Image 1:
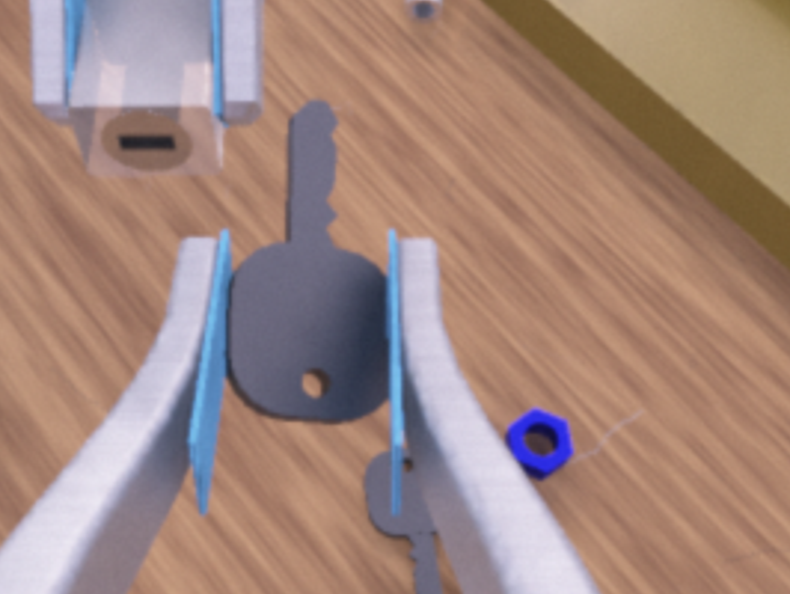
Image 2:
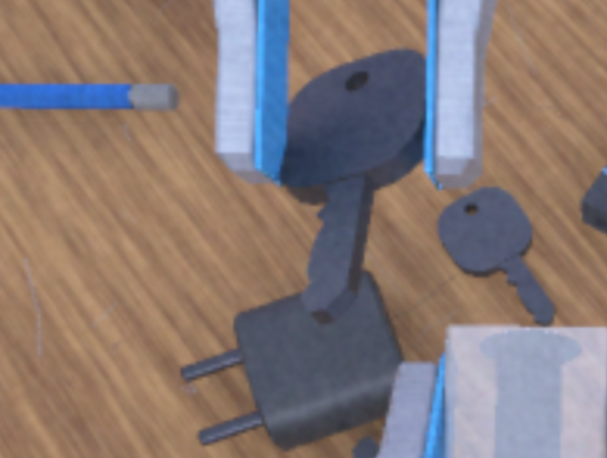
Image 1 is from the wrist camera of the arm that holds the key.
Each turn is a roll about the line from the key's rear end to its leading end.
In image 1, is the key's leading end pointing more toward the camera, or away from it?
Away

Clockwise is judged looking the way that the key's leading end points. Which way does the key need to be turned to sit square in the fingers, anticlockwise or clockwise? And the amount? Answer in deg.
21° anticlockwise
